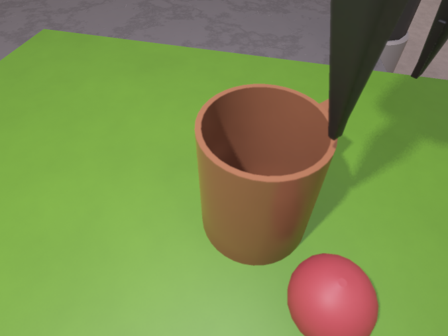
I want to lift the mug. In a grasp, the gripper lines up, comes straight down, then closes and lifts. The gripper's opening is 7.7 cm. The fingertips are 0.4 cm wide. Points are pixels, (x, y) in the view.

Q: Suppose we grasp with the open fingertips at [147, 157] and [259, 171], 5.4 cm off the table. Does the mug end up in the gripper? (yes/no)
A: yes
